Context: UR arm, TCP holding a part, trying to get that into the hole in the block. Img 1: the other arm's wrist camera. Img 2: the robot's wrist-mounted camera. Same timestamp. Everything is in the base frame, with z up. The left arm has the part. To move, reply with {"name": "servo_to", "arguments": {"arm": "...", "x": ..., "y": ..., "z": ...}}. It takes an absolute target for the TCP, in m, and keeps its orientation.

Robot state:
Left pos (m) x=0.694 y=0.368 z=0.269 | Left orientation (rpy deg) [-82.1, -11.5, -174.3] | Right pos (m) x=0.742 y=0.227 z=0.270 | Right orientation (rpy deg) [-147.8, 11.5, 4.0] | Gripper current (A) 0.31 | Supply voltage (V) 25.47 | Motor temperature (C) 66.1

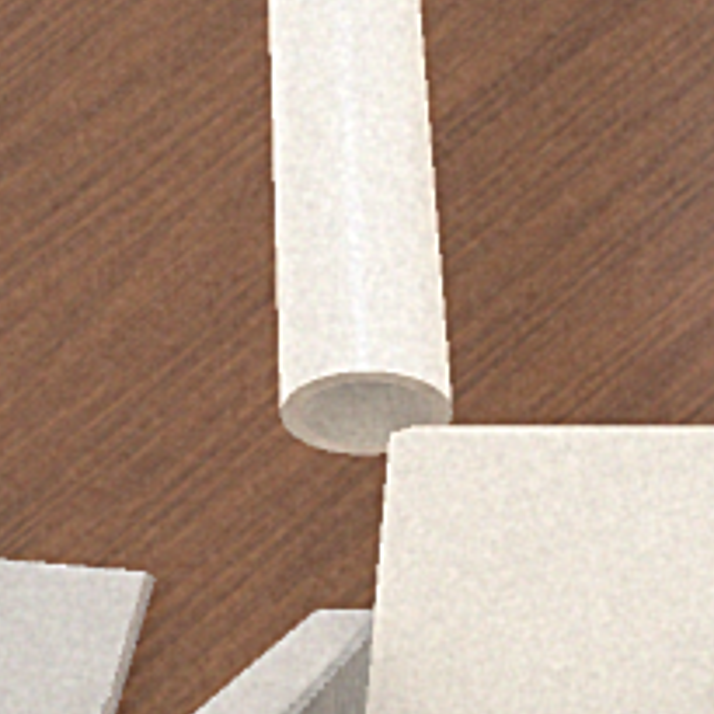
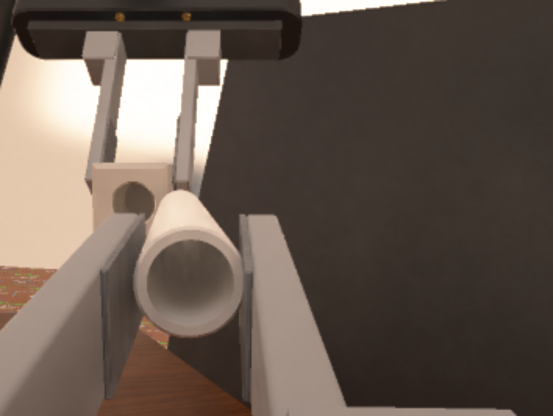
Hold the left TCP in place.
{"name": "servo_to", "arguments": {"arm": "left", "x": 0.694, "y": 0.368, "z": 0.269}}
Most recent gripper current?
0.31 A
